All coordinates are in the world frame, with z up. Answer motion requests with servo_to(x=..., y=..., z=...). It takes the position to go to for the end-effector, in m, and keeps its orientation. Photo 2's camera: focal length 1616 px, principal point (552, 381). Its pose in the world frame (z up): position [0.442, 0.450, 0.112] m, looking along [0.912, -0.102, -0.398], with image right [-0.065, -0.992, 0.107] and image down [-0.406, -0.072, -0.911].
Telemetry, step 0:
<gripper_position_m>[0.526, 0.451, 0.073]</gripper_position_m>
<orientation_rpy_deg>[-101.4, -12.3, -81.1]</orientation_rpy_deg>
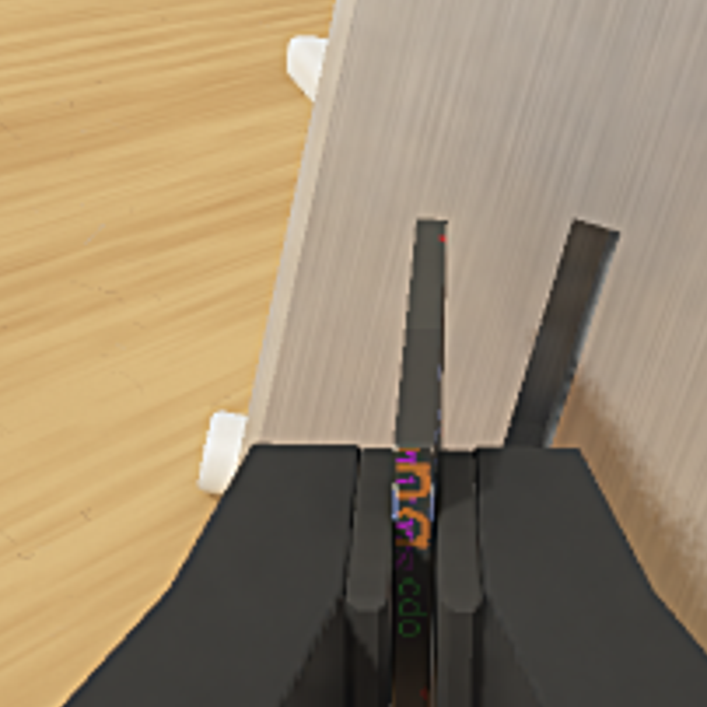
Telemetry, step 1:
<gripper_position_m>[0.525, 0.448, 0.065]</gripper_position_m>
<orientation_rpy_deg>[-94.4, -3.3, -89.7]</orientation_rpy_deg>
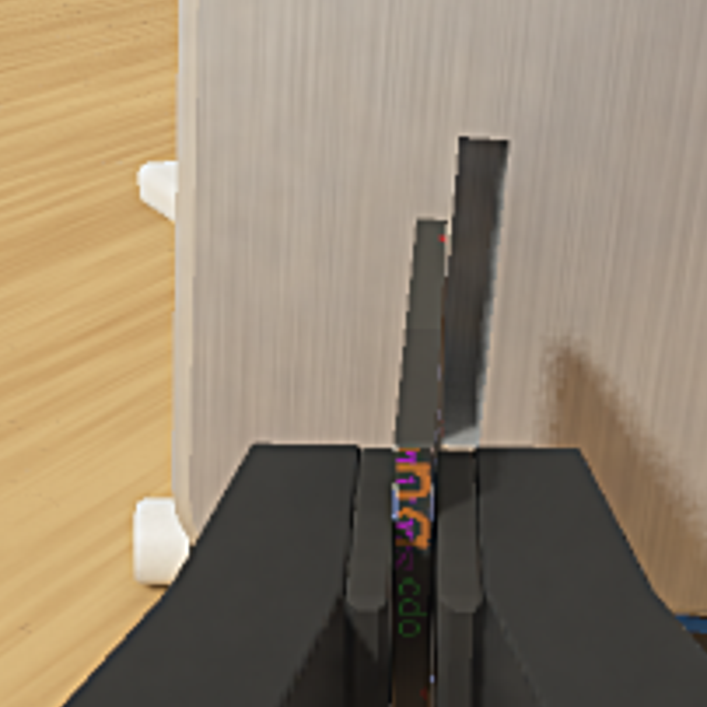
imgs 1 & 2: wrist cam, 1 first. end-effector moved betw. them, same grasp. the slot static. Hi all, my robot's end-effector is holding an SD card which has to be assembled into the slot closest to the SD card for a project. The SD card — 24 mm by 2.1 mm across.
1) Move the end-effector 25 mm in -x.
servo_to(x=0.500, y=0.448, z=0.065)

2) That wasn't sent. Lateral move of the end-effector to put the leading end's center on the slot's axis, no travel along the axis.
servo_to(x=0.525, y=0.445, z=0.067)

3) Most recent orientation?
[-94.4, -3.3, -89.7]
